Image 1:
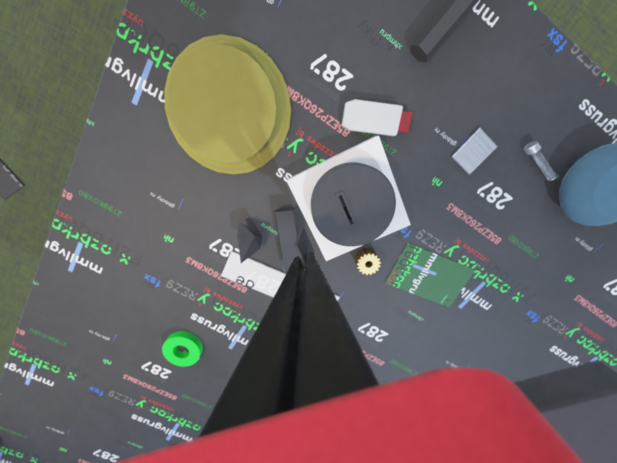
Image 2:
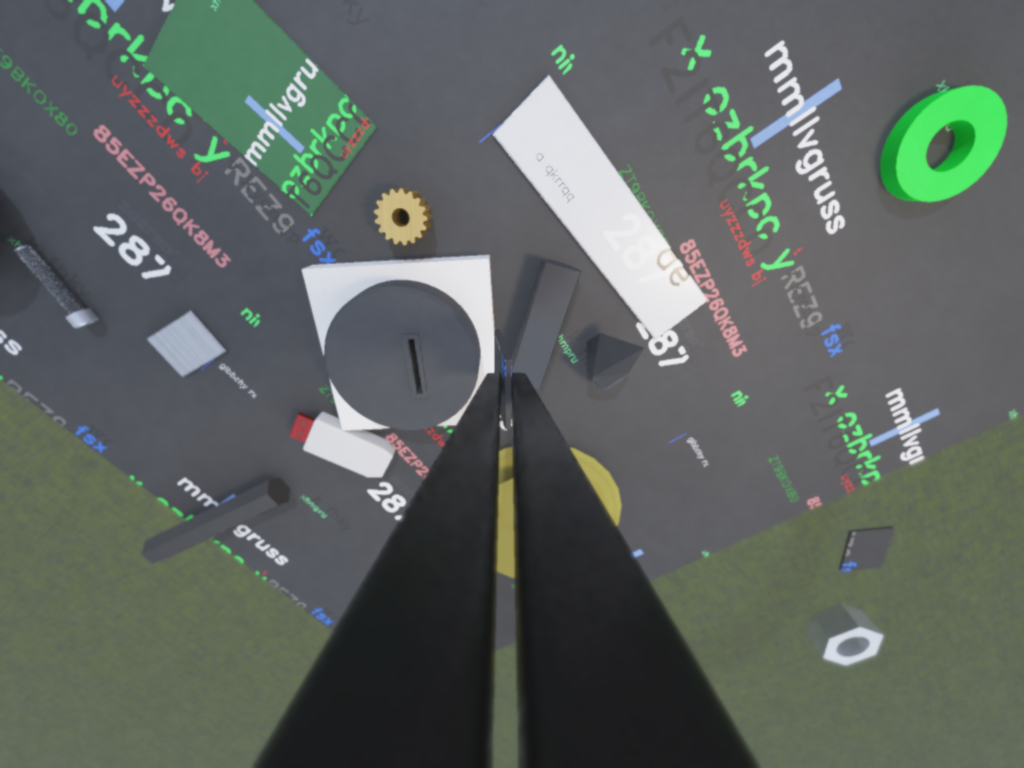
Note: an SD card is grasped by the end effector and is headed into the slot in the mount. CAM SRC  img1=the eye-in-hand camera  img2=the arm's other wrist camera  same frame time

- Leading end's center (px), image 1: (308, 240)
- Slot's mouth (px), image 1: (346, 210)
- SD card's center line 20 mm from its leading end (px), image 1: (305, 253)
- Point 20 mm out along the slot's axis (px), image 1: (350, 217)
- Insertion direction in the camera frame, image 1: [0.00, -0.33, 0.94]
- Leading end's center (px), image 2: (496, 359)
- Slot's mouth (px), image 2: (415, 367)
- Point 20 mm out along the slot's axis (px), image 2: (404, 388)
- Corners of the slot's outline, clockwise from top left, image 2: (407, 339), (413, 339), (422, 393), (416, 394)
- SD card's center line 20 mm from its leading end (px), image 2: (503, 380)
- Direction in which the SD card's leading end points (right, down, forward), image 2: [-0.13, -0.42, 0.90]
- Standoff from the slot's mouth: 11 mm
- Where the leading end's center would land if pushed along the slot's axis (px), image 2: (497, 349)
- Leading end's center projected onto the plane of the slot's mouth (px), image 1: (308, 235)
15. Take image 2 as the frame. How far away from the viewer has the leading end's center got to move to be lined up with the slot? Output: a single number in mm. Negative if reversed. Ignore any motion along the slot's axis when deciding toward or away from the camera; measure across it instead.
18
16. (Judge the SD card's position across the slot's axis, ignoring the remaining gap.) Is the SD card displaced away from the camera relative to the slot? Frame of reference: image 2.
No
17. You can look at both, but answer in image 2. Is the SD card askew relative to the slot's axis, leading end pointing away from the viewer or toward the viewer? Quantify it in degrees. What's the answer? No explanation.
3° away
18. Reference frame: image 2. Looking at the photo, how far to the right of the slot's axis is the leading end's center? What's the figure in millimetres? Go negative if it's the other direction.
30
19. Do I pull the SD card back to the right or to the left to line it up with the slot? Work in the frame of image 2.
left
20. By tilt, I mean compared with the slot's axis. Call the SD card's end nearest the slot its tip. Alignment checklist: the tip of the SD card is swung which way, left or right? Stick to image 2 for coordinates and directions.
left
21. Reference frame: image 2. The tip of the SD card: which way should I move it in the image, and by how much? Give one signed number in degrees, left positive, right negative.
-7°
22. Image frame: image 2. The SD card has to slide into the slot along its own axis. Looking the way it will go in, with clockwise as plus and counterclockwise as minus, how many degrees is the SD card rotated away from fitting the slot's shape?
+4°
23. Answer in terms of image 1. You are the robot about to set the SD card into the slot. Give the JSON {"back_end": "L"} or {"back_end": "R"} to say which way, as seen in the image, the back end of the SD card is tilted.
{"back_end": "L"}
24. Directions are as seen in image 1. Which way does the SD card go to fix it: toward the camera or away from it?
Toward the camera, 12 mm.
